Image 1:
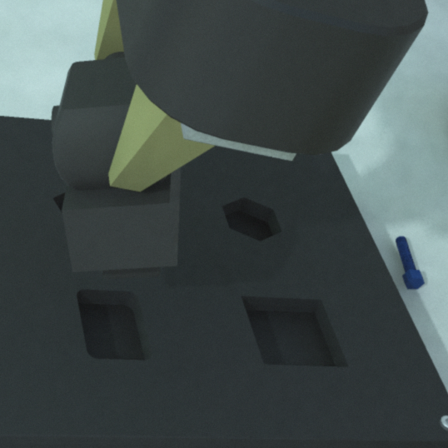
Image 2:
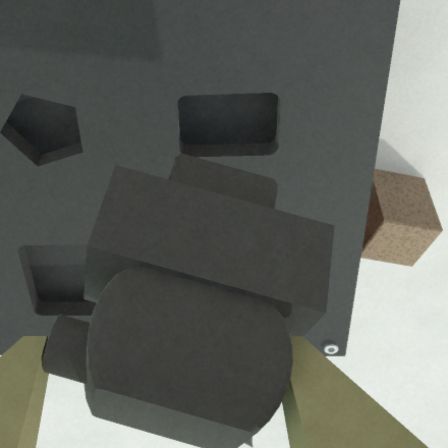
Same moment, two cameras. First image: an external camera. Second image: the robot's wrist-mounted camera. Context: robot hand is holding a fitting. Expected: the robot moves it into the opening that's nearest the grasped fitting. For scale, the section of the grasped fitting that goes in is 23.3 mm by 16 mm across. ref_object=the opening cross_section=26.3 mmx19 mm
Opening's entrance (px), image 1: [113, 323]
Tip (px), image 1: [134, 254]
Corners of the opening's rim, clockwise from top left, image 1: [75, 288], [136, 291], [153, 360], [88, 358]
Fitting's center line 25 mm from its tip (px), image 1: [123, 176]
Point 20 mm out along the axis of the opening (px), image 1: [130, 275]
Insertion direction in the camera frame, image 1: [-0.21, 0.76, 0.62]
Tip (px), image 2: [221, 184]
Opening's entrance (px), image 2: [228, 126]
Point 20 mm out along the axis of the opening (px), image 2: [231, 170]
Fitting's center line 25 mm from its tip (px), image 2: [198, 283]
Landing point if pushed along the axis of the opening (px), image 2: [218, 125]
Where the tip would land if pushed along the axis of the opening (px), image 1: [113, 317]

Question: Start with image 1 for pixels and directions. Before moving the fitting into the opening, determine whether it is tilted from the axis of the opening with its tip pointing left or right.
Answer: Right

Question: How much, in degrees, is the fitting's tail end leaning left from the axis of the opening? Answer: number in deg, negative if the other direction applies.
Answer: 22

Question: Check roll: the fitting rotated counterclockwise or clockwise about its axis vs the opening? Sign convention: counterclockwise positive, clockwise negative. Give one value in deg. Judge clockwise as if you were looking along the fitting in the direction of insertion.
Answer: -14

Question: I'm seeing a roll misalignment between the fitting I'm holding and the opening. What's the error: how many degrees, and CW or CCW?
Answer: 14° CW

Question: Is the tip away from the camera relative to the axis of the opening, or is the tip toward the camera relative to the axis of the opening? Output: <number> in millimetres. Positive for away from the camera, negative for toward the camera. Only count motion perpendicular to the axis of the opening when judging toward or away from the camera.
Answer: 2

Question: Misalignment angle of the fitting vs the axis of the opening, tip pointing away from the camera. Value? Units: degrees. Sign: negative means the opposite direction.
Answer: -4

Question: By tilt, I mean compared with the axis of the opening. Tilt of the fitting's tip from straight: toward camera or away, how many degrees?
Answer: Toward, 4°

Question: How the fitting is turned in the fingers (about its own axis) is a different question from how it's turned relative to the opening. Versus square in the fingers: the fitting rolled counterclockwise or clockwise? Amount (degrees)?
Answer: 7° clockwise

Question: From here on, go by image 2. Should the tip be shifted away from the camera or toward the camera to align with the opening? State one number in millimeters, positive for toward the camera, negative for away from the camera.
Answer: 0

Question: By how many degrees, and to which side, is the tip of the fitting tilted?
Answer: 13° to the right
